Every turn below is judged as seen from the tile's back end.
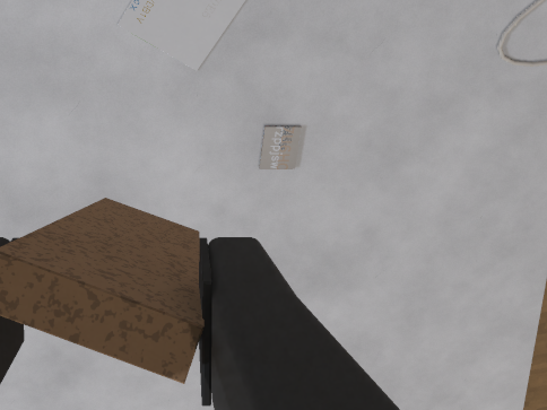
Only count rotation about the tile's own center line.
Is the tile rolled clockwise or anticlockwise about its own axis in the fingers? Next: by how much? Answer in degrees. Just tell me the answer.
clockwise, 19°
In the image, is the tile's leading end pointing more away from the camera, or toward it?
away
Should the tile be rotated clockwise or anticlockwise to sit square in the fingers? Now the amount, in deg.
anticlockwise, 19°
